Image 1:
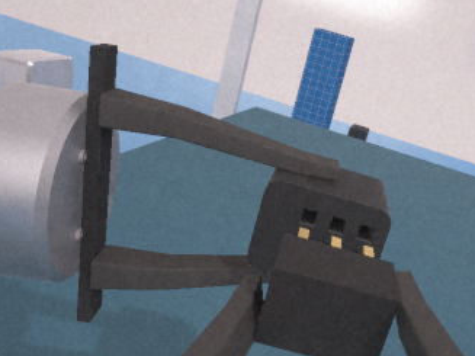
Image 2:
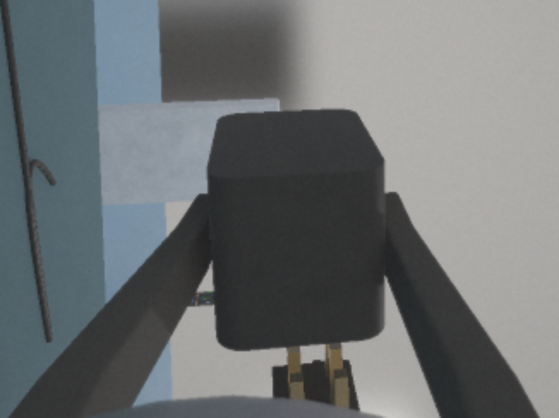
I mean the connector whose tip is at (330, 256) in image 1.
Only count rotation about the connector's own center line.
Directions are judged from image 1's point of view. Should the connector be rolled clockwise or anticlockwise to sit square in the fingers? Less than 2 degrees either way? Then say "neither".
anticlockwise

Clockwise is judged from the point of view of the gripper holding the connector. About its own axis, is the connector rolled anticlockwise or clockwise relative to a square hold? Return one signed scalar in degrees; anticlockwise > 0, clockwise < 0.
-18

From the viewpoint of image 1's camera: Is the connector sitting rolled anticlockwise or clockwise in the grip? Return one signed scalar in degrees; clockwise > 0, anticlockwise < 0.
18

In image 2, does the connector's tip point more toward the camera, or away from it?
toward

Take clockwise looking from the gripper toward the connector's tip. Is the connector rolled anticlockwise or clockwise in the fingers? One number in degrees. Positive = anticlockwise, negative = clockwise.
-18
